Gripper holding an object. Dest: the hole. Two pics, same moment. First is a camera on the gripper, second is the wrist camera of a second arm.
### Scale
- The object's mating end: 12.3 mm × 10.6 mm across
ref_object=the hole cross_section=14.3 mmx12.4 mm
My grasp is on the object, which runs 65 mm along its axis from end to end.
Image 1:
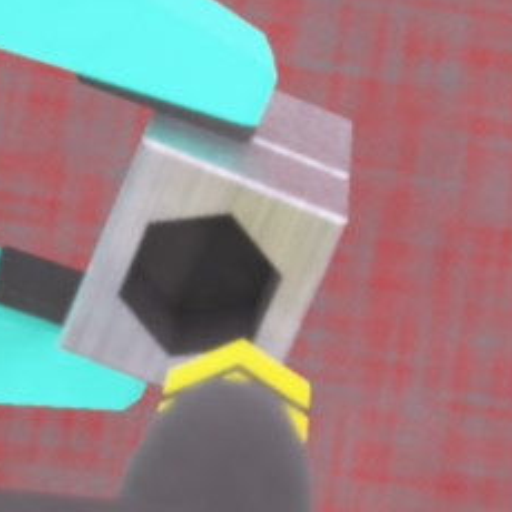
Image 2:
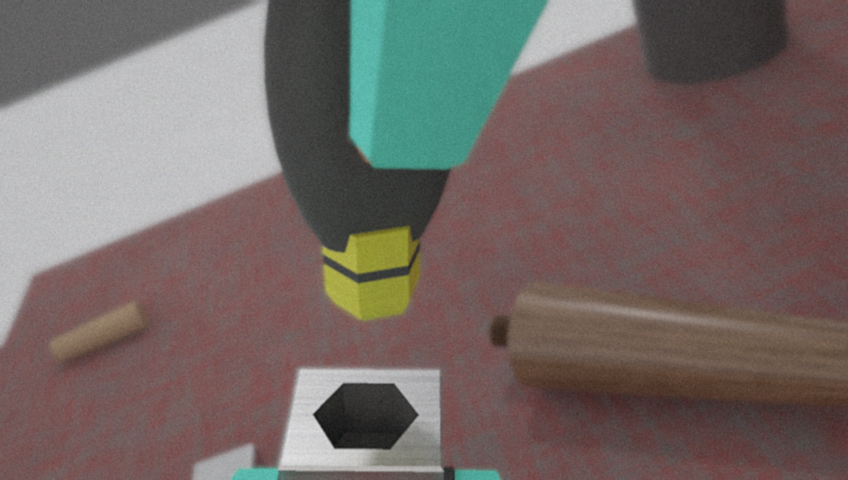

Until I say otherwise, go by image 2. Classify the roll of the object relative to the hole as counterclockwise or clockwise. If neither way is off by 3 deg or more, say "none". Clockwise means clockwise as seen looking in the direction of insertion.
Counterclockwise

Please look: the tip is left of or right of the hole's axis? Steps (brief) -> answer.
Tip at [374, 296], hole at [365, 414]
Gap along the axis ≈ 15.5 mm
Pushed straight in, it lands at [377, 387]
Its miss has a component of 13.3 px right
Scale that way ≈ 7.4 px/mm
Offset = 13.3 / 7.4 = 1.8 mm
Final answer: Right

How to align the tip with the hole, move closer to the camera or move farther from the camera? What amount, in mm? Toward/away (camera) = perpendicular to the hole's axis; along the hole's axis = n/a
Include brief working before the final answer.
Image 2: tip at [374, 296], hole at [365, 414]
Image 1: tip at [238, 402], hole at [199, 285]
Let g be the gap along the axis, d the offset away from image 2's camera, and s the offset to the right in image 2
s ≈ 1.8 mm
In image 2 it looks 14.6 mm out along the axis: 0.72 g + 0.7 d - 0.01 s = 14.6
In image 1 it looks 5.0 mm across the axis (right is positive): 1.0 d - 0.06 s = 5.0
Solving: g = 15.3 mm, d = 5.1 mm
Final answer: Closer, 5.1 mm
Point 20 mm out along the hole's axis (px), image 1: [174, 388]
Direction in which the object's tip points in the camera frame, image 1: [0.02, -0.22, 0.98]
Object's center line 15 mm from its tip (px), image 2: [370, 194]
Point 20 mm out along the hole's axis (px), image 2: [359, 292]
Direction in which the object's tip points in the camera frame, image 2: [0.00, 0.84, 0.54]
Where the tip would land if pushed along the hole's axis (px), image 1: [251, 322]
